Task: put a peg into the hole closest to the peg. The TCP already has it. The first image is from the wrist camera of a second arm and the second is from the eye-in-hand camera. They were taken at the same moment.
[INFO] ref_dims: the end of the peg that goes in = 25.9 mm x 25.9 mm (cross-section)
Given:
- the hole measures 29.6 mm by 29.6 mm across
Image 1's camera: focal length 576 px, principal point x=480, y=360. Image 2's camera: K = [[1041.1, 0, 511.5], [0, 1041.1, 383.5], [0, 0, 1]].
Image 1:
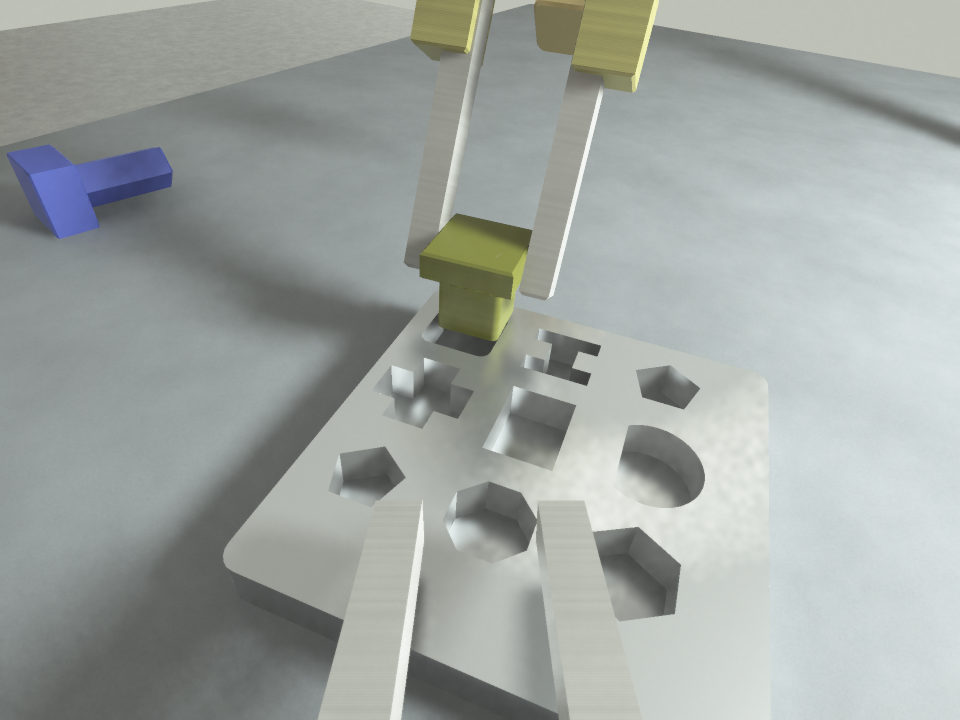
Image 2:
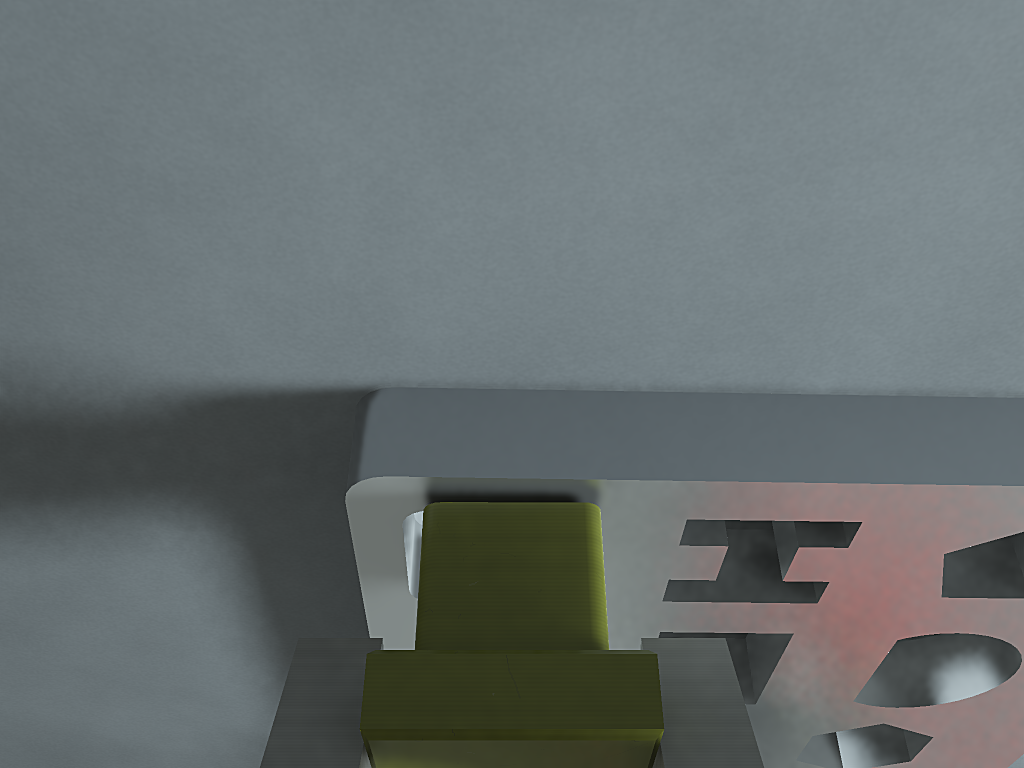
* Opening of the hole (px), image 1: x=465, y=328
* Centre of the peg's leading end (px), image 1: x=476, y=316
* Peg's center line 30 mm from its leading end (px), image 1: x=481, y=254
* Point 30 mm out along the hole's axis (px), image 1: x=469, y=266
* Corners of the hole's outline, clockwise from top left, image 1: x=447, y=300, x=510, y=318, x=486, y=358, x=418, y=338
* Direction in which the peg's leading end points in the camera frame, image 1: [-0.06, 0.76, 0.65]
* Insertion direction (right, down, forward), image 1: [-0.06, 0.76, 0.65]
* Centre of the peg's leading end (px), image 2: x=512, y=547
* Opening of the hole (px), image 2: x=498, y=560
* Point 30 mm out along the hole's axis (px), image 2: x=496, y=747
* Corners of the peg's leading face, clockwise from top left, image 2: x=422, y=502, x=601, y=502, x=591, y=587, x=432, y=587
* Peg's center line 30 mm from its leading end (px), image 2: x=511, y=741
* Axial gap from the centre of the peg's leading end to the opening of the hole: 1.7 mm
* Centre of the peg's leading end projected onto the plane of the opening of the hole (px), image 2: x=512, y=537
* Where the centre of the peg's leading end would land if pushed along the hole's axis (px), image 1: x=476, y=320
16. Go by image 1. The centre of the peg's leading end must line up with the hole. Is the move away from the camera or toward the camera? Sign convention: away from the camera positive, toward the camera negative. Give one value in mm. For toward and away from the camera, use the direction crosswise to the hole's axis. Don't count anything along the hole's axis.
-6.1
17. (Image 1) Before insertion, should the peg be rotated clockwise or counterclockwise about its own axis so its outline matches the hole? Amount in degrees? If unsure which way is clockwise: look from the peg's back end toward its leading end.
Clockwise, 1.6°
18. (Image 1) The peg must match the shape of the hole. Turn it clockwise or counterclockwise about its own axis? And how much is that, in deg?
Clockwise, 1.6°
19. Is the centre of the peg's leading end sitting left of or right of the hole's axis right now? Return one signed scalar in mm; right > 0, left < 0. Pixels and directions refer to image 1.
4.2
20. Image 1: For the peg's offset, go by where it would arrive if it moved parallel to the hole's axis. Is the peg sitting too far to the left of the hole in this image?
No
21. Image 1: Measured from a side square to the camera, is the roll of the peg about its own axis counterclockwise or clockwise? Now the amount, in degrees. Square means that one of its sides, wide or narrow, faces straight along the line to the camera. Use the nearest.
Clockwise, 17.2°
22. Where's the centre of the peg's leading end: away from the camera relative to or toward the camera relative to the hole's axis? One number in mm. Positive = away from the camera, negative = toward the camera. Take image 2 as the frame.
-7.1
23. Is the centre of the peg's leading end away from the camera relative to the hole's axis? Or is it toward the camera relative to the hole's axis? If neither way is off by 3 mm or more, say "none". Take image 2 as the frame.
Toward
